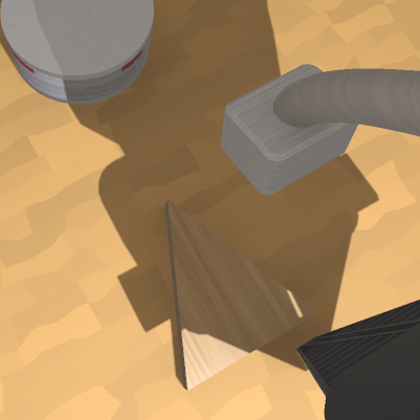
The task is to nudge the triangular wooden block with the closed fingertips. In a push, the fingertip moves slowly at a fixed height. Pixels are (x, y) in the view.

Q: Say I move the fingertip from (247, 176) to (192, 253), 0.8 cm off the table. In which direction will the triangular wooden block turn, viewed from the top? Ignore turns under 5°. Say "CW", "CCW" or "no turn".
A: CCW
